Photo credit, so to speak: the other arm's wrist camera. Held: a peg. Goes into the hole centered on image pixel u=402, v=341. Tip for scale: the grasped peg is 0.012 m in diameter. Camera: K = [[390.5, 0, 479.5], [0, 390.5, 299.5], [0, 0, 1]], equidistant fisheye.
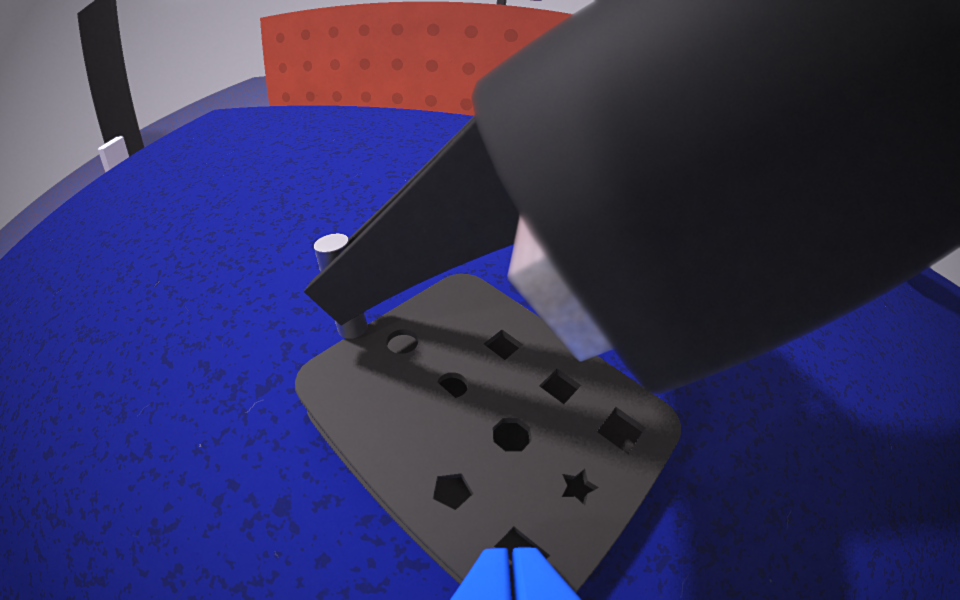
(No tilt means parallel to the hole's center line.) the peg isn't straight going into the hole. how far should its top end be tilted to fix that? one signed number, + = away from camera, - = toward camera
-6°
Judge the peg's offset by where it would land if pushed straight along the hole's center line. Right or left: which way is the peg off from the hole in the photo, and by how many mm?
Left, 18.2 mm
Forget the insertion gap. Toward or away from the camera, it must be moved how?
Toward the camera
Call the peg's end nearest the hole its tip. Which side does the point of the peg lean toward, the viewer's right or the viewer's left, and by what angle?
The viewer's right, 2°
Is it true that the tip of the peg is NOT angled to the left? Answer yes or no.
yes
